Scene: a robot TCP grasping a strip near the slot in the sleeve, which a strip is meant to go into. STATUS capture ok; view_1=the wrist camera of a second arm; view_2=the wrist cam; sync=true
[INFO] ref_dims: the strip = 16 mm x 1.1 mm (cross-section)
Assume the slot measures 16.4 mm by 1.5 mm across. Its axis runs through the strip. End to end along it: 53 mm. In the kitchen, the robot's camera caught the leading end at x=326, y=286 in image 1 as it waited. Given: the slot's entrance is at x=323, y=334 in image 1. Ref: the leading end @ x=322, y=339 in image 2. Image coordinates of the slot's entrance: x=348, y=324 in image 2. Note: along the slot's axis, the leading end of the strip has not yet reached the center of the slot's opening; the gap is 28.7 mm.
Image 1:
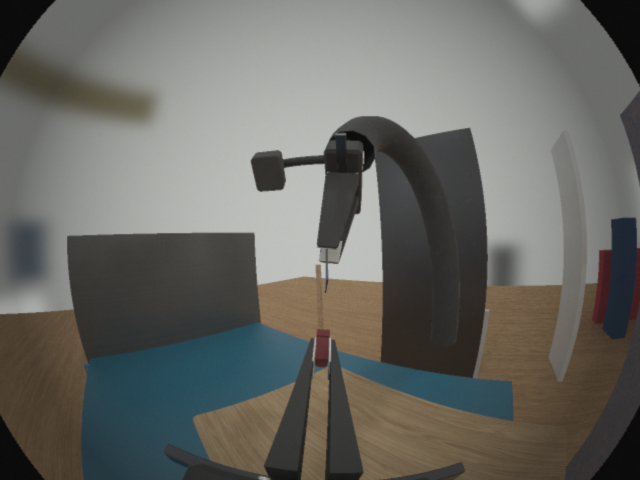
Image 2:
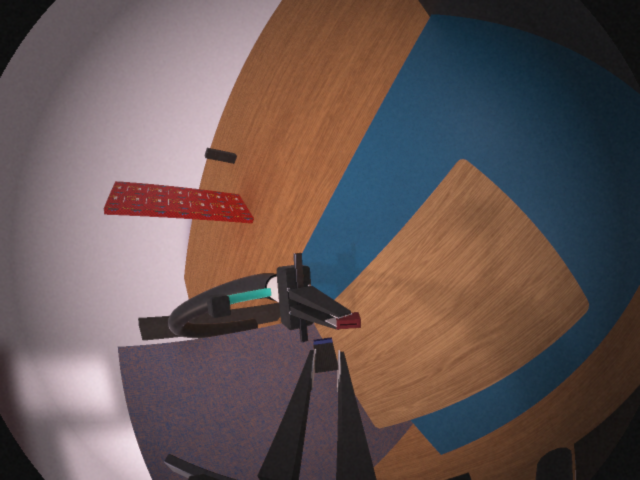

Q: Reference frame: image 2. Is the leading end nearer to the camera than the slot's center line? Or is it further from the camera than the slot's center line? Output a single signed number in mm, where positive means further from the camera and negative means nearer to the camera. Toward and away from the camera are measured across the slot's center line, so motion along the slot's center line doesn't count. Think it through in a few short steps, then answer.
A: Image 2: leading end at x=322, y=339, slot at x=348, y=324
Image 1: leading end at x=326, y=286, slot at x=323, y=334
Let g be the gap along the axis, d the offset away from image 2's camera, and s the offset to the right in image 2
s ≈ -24.4 mm
In image 2 it looks 9.0 mm out along the axis: 0.4 g + 0.91 d + 0.13 s = 9.0
In image 1 it looks 35.1 mm out along the axis: 0.94 g - 0.33 s = 35.1
Solving: g = 28.8 mm, d = 0.7 mm
=> +0.7
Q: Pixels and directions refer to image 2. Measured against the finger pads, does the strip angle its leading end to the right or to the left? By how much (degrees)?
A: 6 degrees left
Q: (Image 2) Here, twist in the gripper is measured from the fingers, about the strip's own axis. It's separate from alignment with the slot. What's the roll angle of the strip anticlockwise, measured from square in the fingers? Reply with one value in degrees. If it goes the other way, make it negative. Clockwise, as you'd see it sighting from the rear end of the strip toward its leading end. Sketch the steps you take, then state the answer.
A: Across its leading end, its midline runs from x=313, y=340 to x=331, y=337
Square in the fingers, that would run from x=313, y=338 to x=331, y=339
So it's rolled about 10° anticlockwise
=> +10
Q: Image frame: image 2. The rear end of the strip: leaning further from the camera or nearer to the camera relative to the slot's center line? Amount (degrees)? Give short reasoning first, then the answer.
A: If it were straight, the strip would be seen about 27° from end-on
It's seen about 25° from end-on
Its rear end leans 27 - 25 = 2° nearer to the camera, so its leading end points further from the camera
=> 2 degrees nearer
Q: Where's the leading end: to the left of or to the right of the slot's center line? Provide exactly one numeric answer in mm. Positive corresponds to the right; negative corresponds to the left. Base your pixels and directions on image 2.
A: -24.4
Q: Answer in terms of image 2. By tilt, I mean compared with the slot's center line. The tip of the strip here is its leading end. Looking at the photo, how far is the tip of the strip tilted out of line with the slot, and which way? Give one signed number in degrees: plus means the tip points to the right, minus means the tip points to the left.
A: -6°
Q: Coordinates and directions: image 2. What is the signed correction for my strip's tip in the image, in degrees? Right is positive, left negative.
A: 6°
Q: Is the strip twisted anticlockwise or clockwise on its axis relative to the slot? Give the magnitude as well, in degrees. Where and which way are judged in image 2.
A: 4 degrees anticlockwise
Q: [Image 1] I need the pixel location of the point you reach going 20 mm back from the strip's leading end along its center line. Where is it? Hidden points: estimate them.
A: x=326, y=266
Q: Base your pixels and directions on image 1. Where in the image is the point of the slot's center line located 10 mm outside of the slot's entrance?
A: x=323, y=322
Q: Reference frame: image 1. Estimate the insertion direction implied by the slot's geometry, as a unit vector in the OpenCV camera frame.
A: [-0.07, 0.74, -0.67]
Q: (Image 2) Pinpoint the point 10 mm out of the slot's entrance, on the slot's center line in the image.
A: x=349, y=328
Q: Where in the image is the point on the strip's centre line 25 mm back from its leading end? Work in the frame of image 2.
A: x=324, y=352
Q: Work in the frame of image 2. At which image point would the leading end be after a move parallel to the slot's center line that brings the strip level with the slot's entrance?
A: x=323, y=326
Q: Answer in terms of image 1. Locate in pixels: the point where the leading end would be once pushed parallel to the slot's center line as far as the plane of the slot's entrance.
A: x=324, y=322
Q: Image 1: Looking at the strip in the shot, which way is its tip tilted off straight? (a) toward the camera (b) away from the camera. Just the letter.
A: a
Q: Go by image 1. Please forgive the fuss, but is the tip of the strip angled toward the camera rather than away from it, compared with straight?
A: Yes
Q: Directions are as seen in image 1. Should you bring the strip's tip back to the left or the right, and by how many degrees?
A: The left, 2°
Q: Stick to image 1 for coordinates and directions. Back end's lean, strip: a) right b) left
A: b
